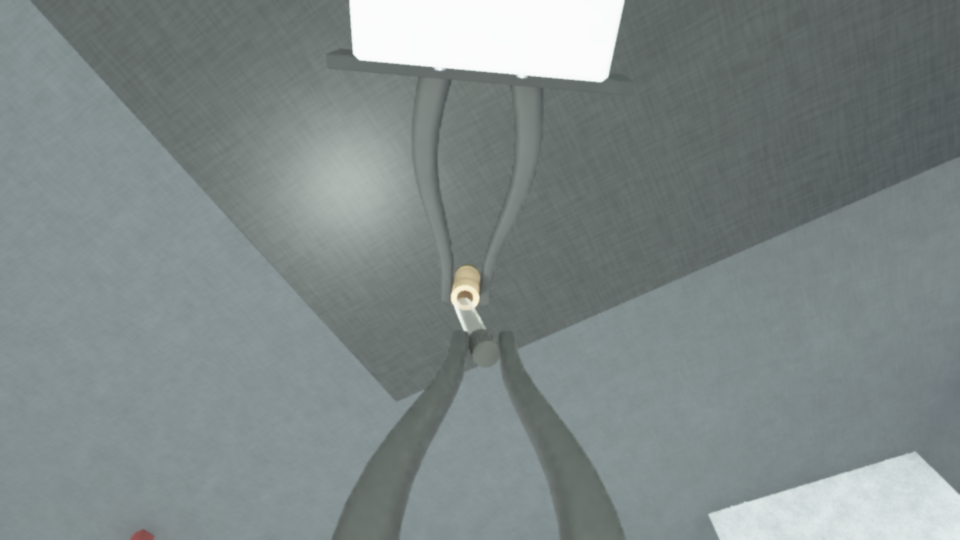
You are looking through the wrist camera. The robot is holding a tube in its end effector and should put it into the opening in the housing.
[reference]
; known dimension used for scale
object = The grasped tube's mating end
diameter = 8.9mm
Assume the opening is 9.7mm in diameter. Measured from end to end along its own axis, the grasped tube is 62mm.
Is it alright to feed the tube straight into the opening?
Not yet. Tilt the tube's back end 10° to the left and 11° away from the viewer, pivoting on its tip. Shift the tube 1 mm to the right and 5 mm away from the viewer. Then guide it straight in.
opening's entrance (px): (465, 298)
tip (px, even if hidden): (463, 305)
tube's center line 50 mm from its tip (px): (480, 342)
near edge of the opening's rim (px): (465, 290)
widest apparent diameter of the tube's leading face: 16 px
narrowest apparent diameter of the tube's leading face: 15 px
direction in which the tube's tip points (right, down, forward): [-0.19, -0.22, 0.96]
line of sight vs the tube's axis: 19°
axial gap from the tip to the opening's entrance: 19 mm
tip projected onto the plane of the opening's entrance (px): (464, 289)
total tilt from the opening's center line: 15°
